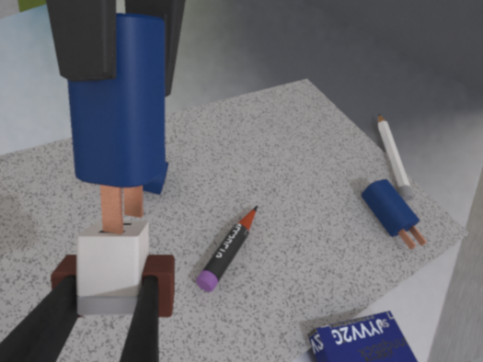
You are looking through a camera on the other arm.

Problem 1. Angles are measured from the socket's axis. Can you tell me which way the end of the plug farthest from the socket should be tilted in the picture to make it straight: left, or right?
Right

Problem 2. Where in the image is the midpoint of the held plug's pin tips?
(124, 224)

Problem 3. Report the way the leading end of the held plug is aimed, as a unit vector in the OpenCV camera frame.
[-0.02, 0.95, 0.30]

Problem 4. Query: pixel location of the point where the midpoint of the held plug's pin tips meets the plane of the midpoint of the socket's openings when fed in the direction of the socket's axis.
(124, 230)

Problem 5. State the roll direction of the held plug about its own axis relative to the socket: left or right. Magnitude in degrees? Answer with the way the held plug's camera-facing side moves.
Left, 20°

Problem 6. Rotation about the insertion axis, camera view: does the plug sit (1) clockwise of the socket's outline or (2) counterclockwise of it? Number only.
1

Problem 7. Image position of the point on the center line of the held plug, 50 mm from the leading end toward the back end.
(117, 61)

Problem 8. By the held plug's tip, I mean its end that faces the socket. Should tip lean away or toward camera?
toward

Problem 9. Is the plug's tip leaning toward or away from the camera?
It's leaning away from the camera.

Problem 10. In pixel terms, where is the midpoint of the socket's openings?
(116, 227)

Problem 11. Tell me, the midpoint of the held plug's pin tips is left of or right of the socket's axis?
Right

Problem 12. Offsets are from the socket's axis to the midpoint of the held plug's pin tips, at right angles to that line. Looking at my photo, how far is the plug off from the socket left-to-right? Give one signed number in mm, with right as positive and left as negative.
+2.5 mm

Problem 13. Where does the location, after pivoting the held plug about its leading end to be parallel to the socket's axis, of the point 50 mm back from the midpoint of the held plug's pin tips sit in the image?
(123, 65)

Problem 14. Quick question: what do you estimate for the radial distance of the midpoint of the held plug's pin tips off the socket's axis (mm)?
5.4 mm
